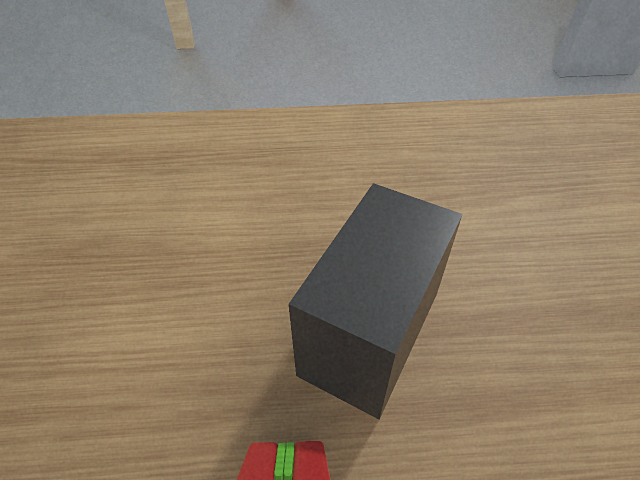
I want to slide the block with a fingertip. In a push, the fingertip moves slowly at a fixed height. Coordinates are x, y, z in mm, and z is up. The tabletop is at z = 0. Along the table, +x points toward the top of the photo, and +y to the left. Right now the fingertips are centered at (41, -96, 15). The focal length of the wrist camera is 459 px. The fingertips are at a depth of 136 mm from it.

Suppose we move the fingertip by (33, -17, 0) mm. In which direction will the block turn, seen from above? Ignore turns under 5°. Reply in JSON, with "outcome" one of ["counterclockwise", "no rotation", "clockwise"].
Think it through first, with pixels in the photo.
The push goes from (287, 468) to (341, 364).
In the photo, it goes mostly up.
The center of mass is at (376, 298). Projected to the push's height, it's at (374, 311).
The push's line passes through the center of mass.
Pushing up, through the center of mass, slides it with almost no turn.
Answer: {"outcome": "no rotation"}

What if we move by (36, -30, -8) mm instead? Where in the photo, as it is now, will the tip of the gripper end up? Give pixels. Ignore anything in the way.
(377, 367)

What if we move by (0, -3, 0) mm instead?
(296, 468)

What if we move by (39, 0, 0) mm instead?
(292, 348)

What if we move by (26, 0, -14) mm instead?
(293, 399)

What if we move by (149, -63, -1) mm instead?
(424, 153)
